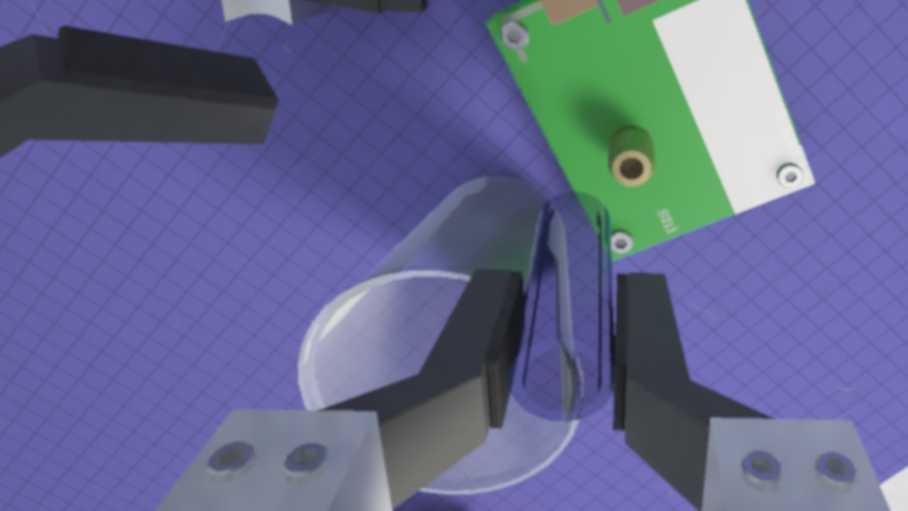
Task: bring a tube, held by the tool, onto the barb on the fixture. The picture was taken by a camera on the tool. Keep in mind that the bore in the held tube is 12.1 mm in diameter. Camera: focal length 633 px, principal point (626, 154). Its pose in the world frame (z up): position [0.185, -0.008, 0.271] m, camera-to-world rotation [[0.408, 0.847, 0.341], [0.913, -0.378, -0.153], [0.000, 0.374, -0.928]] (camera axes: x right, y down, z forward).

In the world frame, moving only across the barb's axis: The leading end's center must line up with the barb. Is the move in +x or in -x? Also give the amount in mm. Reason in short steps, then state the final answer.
Move right ≈ 12.1 mm, along [0.48, 0.88, 0.00]
Move away from the camera ≈ -9.1 mm, along [0.88, -0.48, 0.00]
x: 12.1 × 0.48 + -9.1 × 0.88 = -2.2 mm
Final answer: 2.2 mm -x
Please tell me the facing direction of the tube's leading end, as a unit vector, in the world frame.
[-0.03, -0.03, -1.00]
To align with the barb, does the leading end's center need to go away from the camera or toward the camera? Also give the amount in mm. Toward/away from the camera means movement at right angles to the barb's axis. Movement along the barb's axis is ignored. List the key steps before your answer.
Leading end at (574, 223), barb at (631, 168)
Gap along the axis ≈ 12.1 mm
Pushed straight on, it lands at (578, 199)
Its miss has a component of 34.7 px away from the camera
Scale that way ≈ 3.81 px/mm
Offset = 34.7 / 3.81 = 9.1 mm
Final answer: 9.1 mm toward
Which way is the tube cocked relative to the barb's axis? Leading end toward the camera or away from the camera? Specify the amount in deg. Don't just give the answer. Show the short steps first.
If it were straight, the tube would be seen about 28° from end-on
It's seen about 29° from end-on
Its rear end leans 29 - 28 = 1° away from the camera, so its leading end points toward the camera
Final answer: 1° toward
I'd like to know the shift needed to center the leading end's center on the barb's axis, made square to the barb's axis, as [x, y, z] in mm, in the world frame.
[-2.2, 15.0, 0.0]
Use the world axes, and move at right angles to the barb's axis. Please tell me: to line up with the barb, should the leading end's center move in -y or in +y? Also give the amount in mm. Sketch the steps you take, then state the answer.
Move right ≈ 12.1 mm, along [0.48, 0.88, 0.00]
Move away from the camera ≈ -9.1 mm, along [0.88, -0.48, 0.00]
y: 12.1 × 0.88 + -9.1 × -0.48 = 15.0 mm
Final answer: 15.0 mm +y
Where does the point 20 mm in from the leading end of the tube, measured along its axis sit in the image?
(570, 273)
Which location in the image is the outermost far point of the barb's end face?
(630, 186)
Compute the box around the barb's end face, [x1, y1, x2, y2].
[612, 150, 651, 186]
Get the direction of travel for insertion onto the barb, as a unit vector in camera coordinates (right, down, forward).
[0.00, -0.37, 0.93]
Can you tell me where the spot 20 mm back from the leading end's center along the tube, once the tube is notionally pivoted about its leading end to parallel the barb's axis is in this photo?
(566, 272)
